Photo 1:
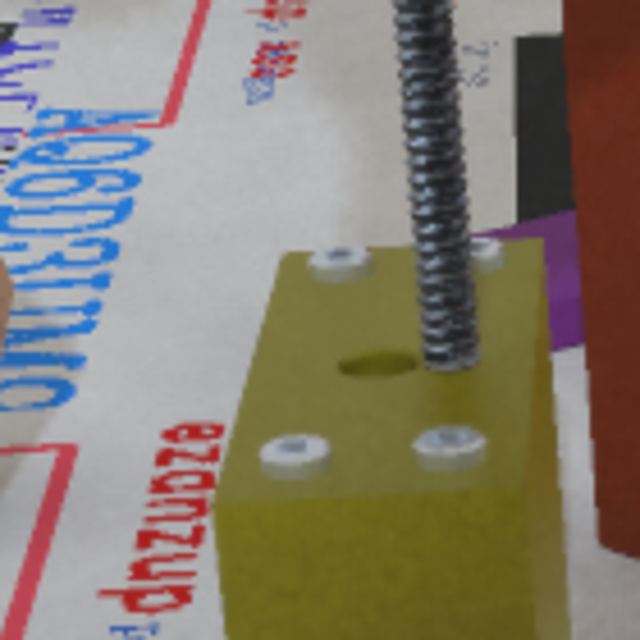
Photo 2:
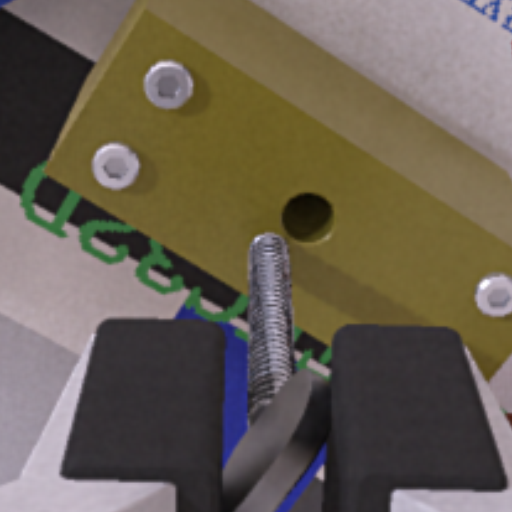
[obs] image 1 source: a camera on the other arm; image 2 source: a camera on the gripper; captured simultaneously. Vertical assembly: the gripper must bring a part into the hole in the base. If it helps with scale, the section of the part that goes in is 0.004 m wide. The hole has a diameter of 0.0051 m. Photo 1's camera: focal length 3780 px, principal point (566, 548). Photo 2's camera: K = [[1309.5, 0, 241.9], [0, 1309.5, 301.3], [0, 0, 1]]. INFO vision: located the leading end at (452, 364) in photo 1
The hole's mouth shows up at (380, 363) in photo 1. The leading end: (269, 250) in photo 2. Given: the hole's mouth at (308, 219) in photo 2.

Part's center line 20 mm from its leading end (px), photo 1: (427, 65)
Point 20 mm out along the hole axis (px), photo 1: (353, 66)
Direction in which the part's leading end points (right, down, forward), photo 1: [0.07, 0.93, 0.37]
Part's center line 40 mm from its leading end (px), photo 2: (274, 461)
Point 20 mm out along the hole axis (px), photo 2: (317, 303)
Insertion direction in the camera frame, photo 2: [0.01, -0.41, 0.91]
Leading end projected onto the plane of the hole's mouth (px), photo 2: (269, 250)
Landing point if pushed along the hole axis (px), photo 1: (452, 366)
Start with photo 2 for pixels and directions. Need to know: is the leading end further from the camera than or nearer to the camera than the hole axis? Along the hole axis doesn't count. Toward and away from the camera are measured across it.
Further
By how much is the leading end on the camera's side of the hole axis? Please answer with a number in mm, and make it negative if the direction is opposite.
-3.0
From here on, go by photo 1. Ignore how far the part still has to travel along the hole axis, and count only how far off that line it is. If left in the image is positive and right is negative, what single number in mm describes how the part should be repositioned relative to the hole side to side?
+4.7 mm
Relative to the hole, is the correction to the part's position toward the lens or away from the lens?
Away from the lens
